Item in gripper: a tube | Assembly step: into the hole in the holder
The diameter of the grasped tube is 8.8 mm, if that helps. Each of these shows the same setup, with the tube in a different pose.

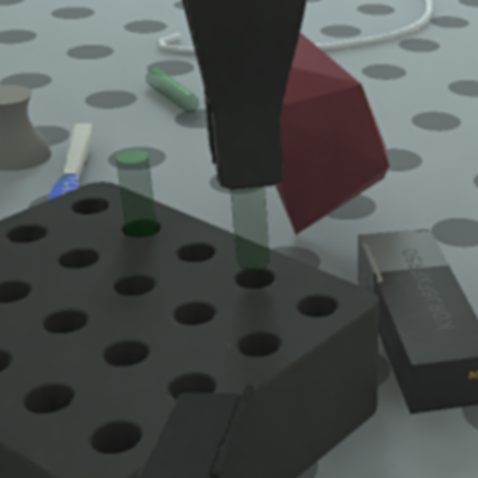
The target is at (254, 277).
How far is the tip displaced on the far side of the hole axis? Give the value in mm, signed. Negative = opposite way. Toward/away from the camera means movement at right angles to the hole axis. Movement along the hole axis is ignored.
-0.1
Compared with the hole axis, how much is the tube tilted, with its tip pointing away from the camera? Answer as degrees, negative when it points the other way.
7

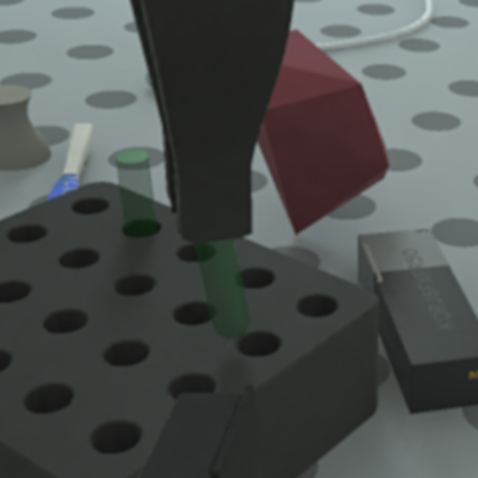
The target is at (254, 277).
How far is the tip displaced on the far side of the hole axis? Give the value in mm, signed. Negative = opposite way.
-31.5

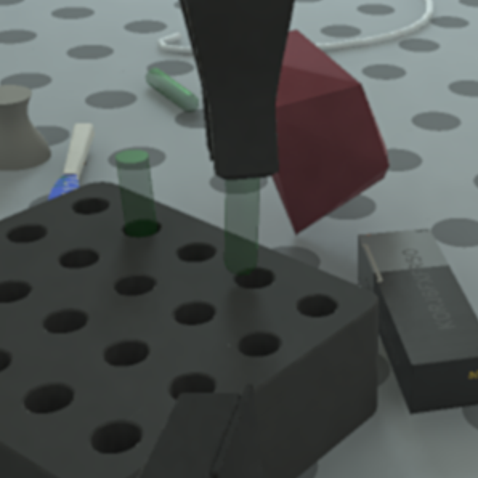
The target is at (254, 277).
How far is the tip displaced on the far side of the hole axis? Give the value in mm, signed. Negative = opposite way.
-0.4
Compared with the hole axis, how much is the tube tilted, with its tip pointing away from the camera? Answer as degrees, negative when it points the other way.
-1

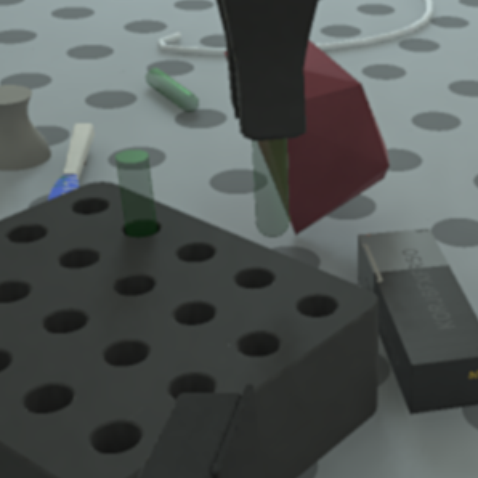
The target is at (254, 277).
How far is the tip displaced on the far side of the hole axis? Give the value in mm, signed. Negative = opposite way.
0.4
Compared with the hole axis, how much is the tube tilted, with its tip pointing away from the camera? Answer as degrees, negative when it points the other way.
0

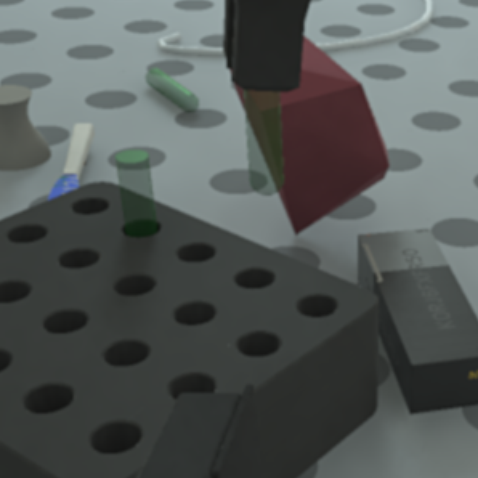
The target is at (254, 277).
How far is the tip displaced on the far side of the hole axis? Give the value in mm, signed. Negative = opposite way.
2.4
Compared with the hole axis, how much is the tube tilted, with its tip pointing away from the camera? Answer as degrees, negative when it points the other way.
0

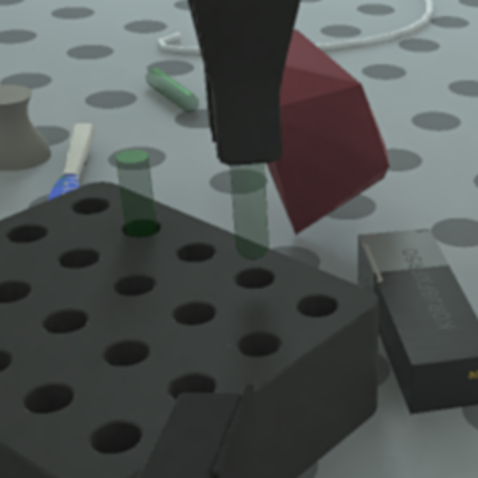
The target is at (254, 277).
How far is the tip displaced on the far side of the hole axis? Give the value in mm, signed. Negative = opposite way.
0.0
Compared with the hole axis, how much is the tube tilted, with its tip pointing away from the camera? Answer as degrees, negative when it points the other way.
0
